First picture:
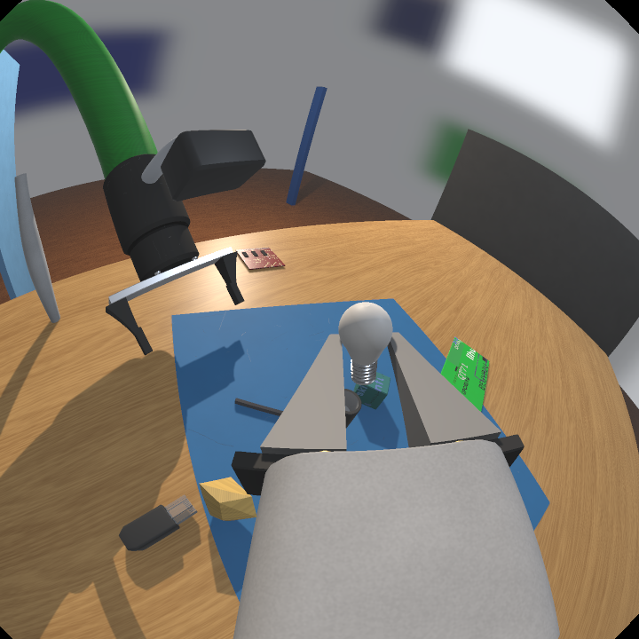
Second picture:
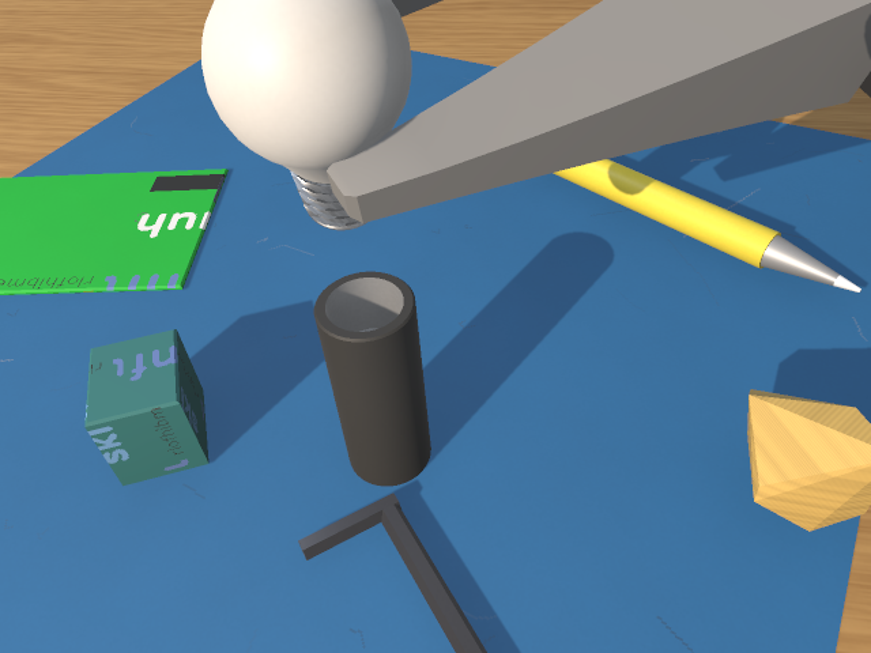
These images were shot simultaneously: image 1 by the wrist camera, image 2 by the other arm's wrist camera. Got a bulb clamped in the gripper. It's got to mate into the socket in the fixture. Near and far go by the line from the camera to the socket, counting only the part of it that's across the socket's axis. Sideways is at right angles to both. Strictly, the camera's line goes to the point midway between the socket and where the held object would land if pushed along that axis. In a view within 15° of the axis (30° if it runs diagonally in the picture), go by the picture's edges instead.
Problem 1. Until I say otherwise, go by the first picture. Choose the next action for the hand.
Swing the bulb's back end 21.7 degrees right, pivoting on its lower end. Shift the bulb 0.07 cm left. Then push it straight in.
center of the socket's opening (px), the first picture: (347,400)
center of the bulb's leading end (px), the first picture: (363,377)
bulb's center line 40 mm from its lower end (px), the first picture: (366,310)
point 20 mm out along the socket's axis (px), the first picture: (359,381)
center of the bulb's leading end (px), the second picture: (344,196)
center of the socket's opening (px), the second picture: (364,303)
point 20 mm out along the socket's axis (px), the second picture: (349,217)
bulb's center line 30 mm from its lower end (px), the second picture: (309,65)
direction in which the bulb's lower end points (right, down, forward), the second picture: [0.04, 0.39, 0.92]
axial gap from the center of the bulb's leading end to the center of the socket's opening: 2.38 cm
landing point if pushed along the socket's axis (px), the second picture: (363,301)
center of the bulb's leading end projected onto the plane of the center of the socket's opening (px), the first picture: (348,401)
